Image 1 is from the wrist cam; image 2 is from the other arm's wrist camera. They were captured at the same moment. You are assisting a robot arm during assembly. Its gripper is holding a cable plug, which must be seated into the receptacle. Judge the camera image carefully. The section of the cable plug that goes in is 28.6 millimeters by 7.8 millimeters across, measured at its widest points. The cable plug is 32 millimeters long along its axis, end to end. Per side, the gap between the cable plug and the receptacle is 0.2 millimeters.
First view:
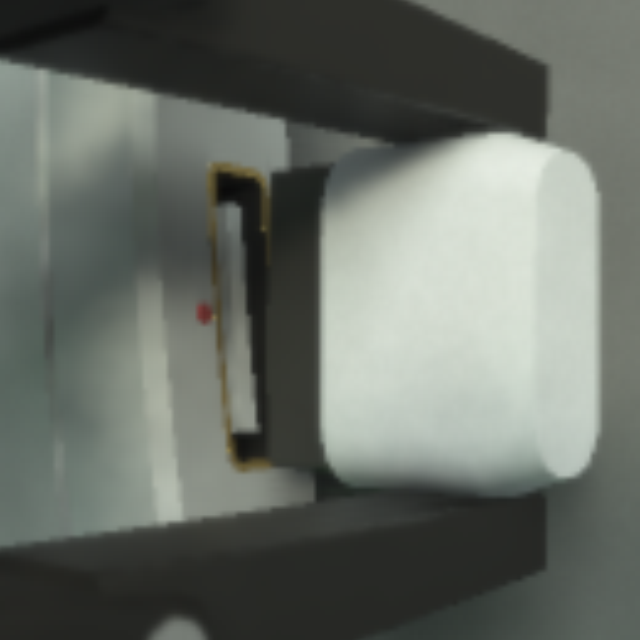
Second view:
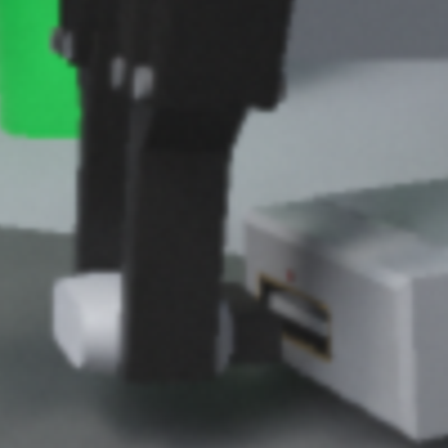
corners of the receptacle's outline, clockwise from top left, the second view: (258, 275), (328, 310), (330, 359), (261, 320)
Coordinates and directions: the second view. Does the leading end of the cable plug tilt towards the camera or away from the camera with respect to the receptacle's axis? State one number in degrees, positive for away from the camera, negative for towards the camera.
-5
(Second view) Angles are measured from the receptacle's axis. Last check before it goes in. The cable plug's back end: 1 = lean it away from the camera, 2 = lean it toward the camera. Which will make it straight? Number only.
2
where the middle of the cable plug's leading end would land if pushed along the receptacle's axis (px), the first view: (248, 326)
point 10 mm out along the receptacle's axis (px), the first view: (324, 302)
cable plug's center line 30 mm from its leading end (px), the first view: (545, 314)
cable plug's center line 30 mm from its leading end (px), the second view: (81, 323)
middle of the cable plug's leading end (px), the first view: (292, 318)
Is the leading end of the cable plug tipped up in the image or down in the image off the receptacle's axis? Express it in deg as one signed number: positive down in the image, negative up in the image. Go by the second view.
9
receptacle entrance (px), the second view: (293, 315)
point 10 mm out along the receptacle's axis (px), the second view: (237, 325)
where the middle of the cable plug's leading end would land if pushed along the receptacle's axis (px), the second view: (290, 315)
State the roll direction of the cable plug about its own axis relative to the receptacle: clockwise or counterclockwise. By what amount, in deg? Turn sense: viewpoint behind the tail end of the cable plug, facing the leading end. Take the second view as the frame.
0°
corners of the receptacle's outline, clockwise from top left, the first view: (212, 169), (261, 179), (283, 457), (234, 463)
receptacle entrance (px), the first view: (246, 315)
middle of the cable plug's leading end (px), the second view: (258, 321)
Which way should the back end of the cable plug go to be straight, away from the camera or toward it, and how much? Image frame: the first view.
Away from the camera, 8 degrees.
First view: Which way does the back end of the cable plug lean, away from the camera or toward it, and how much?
Toward the camera, 8 degrees.
